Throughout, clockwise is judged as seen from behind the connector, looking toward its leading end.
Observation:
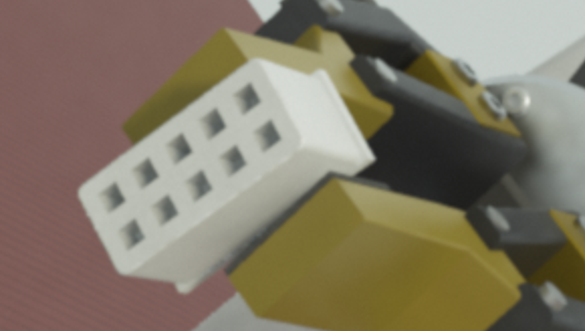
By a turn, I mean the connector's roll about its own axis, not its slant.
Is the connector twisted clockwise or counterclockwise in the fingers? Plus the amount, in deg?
Counterclockwise, 8°
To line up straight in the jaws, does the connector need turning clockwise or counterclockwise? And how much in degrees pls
Clockwise, 8°
